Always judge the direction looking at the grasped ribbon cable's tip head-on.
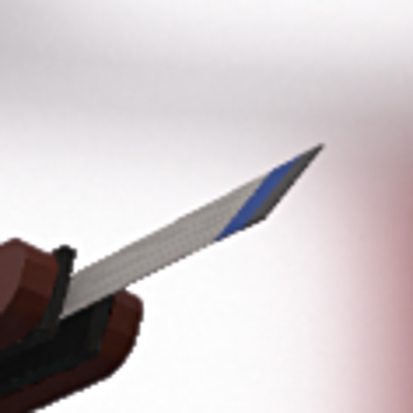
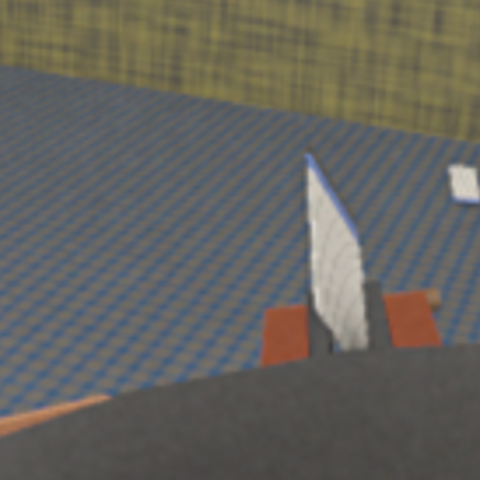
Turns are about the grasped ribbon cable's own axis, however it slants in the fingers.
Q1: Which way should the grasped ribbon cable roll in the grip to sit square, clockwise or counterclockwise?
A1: counterclockwise
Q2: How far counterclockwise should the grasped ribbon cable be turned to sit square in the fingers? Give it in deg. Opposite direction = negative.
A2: +24
